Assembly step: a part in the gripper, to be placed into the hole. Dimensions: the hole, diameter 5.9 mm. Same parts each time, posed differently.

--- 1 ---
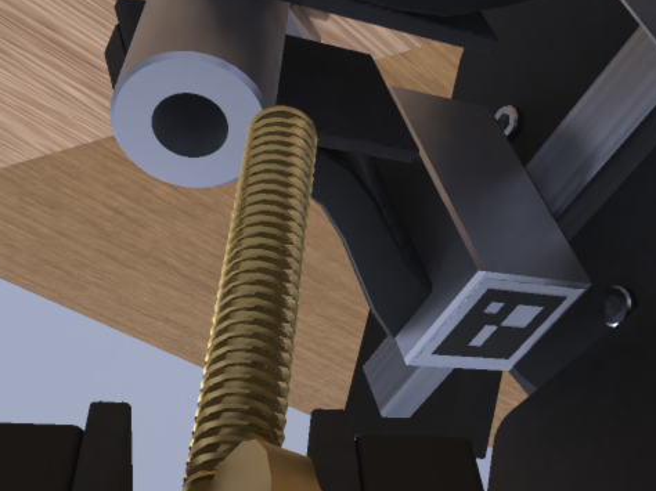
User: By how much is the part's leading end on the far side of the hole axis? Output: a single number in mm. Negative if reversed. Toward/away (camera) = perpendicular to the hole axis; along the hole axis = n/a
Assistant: -4.2
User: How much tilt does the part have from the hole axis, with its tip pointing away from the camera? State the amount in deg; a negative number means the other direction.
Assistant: -3.7

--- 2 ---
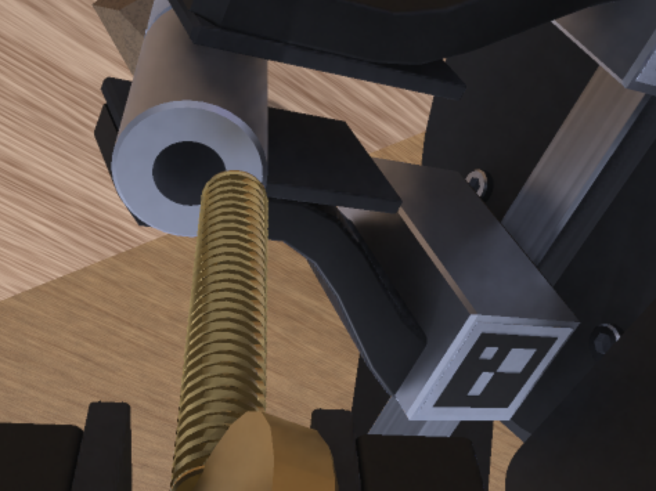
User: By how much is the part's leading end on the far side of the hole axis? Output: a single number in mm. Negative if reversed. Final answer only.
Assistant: -1.6
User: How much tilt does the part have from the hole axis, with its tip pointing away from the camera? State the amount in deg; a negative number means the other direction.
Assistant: 0.0

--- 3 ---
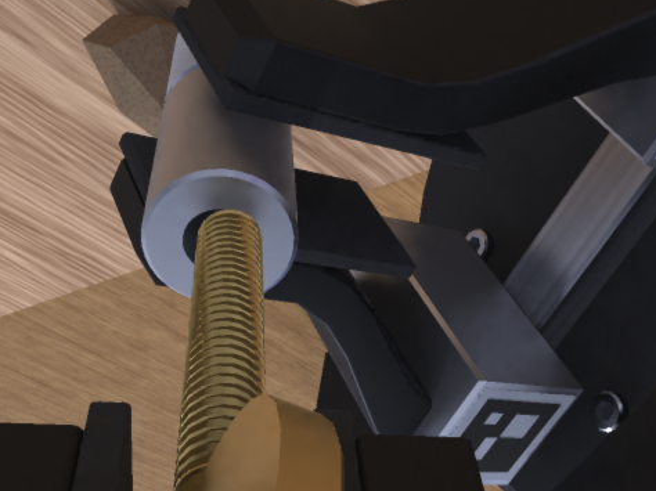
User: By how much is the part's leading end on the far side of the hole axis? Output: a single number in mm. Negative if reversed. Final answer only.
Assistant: -1.7
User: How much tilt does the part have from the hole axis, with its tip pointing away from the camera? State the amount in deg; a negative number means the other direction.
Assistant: 4.7

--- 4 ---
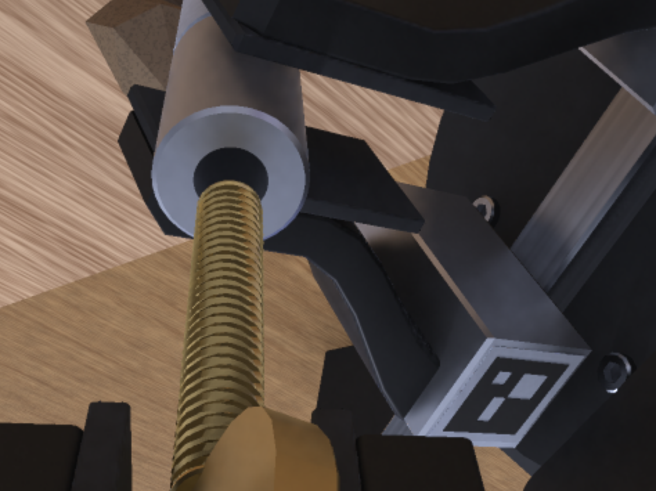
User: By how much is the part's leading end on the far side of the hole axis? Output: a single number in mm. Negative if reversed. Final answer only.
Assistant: 0.0
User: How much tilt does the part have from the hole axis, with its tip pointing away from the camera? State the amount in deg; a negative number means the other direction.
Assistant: 0.0

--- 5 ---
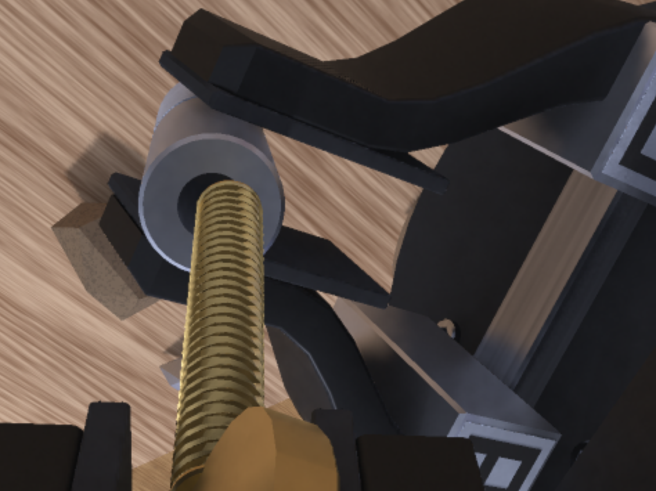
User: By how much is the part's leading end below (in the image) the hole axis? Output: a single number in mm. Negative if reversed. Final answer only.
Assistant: -2.4
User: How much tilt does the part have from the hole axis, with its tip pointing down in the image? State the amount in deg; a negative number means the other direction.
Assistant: -15.2

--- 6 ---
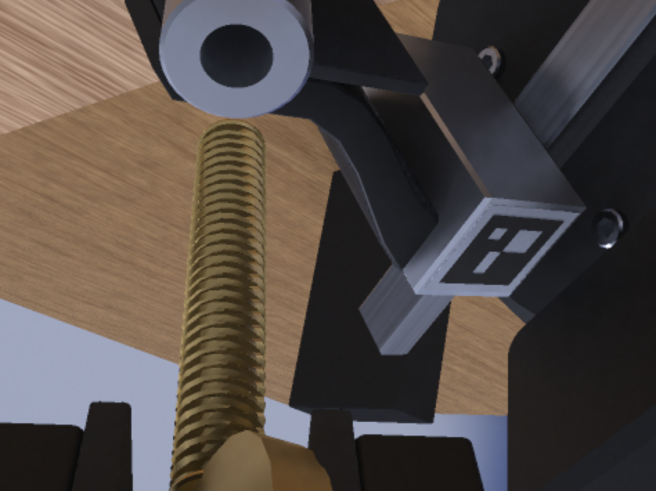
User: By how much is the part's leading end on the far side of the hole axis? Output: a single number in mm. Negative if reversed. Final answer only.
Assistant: 0.0
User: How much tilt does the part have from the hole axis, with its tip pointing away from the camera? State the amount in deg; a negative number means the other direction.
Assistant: 0.1

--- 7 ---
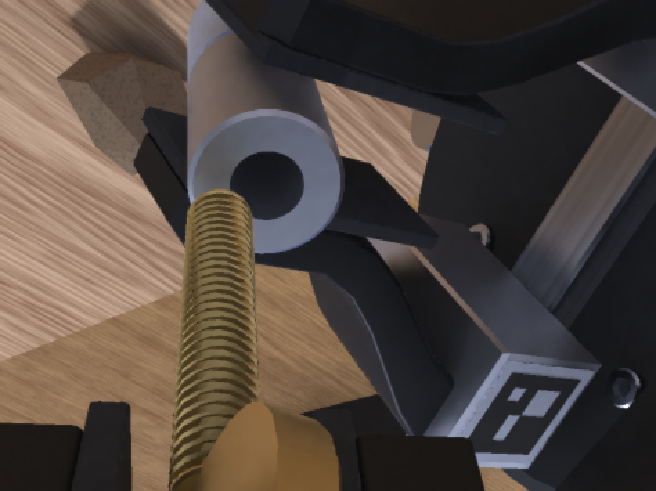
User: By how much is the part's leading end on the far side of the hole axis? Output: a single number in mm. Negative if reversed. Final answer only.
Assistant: 0.3
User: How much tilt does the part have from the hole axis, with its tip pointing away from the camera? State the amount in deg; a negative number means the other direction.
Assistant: -2.3

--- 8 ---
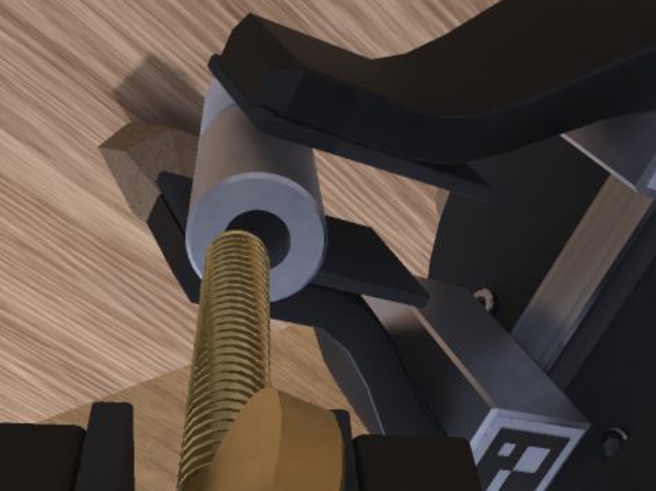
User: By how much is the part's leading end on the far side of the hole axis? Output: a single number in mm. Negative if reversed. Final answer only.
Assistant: -2.8
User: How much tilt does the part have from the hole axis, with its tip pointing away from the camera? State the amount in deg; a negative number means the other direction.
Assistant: 0.0
